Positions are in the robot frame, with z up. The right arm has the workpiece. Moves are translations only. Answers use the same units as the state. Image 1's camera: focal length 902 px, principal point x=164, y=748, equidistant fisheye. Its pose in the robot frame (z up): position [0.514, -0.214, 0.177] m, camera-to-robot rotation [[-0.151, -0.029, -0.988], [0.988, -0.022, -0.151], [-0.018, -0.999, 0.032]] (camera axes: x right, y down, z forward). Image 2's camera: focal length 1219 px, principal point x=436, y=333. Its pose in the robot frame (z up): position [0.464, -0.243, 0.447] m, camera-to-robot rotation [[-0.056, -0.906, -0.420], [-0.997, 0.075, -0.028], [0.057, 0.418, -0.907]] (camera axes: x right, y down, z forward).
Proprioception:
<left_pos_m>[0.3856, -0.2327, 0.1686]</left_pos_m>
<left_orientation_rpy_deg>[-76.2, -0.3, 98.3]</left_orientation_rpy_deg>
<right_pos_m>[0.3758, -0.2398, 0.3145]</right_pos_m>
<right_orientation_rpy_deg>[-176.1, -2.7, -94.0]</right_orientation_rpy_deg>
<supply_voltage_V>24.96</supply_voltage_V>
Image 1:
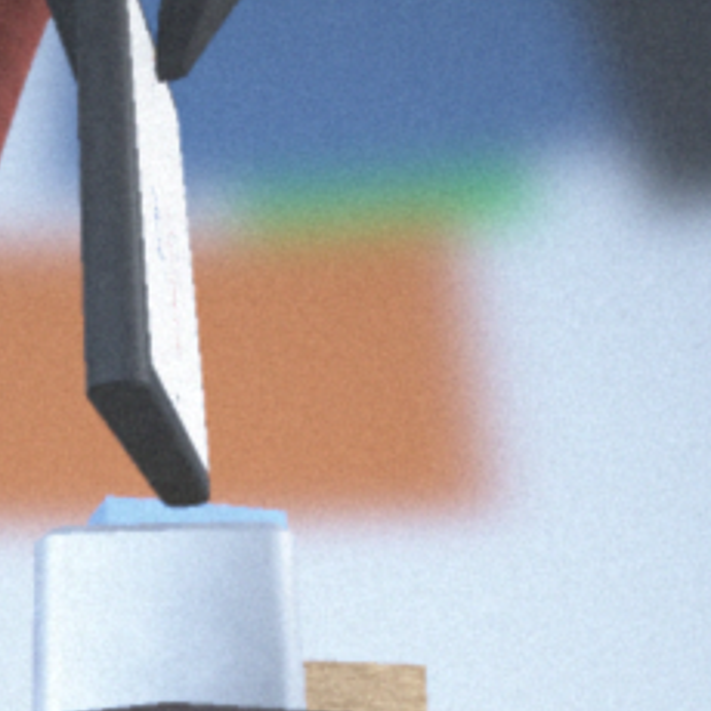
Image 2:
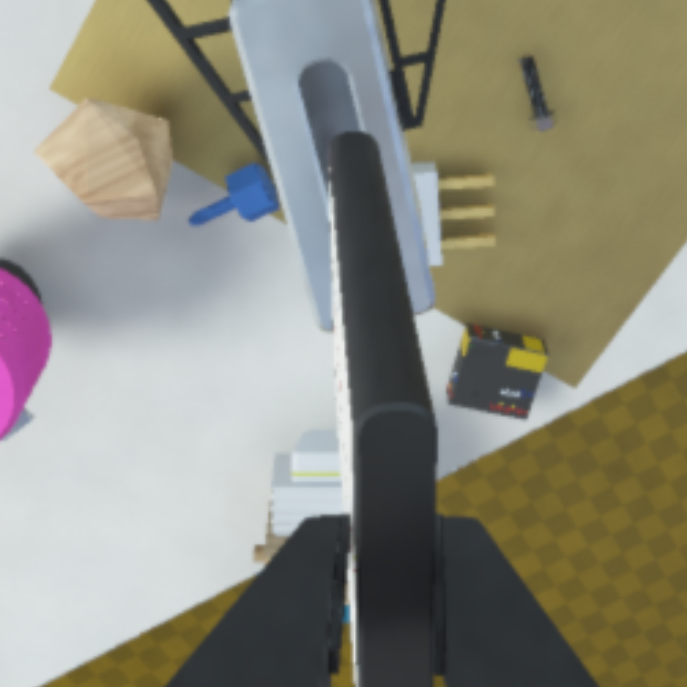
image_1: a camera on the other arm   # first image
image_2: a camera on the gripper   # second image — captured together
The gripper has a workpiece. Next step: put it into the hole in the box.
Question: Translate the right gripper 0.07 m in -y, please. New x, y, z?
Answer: [0.3758, -0.3098, 0.3145]
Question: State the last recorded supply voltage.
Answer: 24.96 V
